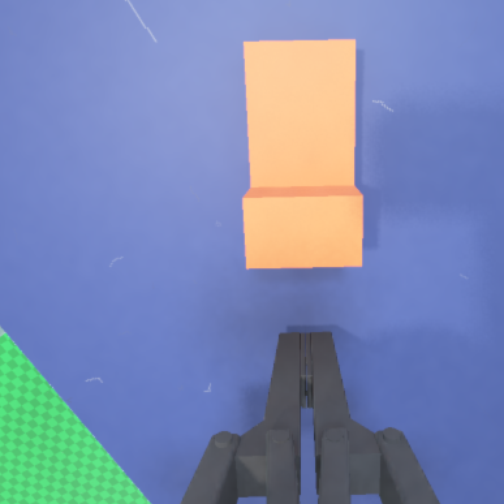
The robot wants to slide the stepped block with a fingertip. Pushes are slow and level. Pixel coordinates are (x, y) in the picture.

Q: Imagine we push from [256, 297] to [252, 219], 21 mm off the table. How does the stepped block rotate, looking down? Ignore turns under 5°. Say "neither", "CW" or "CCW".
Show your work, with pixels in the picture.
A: In the picture, it goes mostly up.
The center of mass is at [302, 170].
The push's line passes left of the center of mass.
Pushing up, left of the center of mass, turns it clockwise.
Answer: CW
